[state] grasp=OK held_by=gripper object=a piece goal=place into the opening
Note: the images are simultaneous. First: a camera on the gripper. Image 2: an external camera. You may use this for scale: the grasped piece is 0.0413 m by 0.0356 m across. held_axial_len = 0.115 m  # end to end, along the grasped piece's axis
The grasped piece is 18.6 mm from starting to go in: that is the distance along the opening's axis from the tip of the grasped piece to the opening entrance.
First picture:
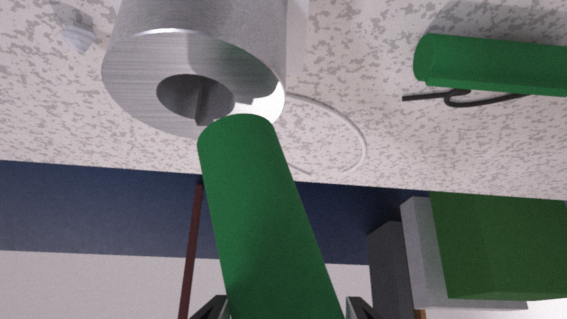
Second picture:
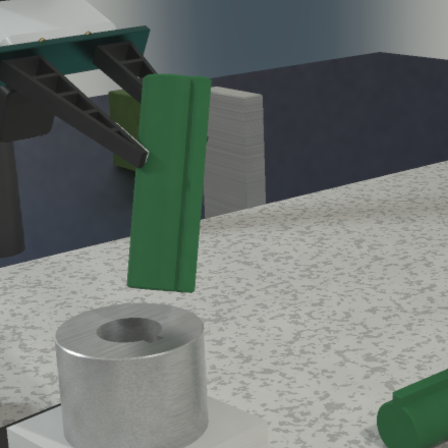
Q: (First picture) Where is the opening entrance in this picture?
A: (196, 99)
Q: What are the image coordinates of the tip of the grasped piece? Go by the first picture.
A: (236, 139)
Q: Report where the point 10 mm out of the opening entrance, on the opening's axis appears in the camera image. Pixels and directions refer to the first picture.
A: (193, 117)
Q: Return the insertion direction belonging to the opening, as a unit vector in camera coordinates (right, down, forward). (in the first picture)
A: [0.01, -0.90, 0.44]
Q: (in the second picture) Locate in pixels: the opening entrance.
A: (129, 329)
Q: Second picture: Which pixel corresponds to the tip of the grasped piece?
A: (158, 289)
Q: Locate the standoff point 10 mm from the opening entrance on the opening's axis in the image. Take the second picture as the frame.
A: (127, 312)
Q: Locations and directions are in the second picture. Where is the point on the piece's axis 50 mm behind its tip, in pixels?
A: (166, 198)
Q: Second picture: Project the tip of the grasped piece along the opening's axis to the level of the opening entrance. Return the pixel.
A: (160, 321)
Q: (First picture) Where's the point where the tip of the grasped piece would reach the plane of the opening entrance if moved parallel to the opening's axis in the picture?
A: (239, 105)
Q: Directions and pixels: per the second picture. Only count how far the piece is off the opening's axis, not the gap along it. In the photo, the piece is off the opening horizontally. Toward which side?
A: The right side
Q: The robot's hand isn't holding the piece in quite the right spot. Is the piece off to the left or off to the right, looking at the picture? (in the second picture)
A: It's off to the right.
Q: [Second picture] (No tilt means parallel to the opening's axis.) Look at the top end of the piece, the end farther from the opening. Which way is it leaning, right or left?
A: Right
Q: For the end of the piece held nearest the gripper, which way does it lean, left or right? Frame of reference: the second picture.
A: right
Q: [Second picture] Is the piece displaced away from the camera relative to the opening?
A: Yes
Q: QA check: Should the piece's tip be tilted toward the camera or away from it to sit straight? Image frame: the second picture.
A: The tip should be tilted 18° away from the camera.
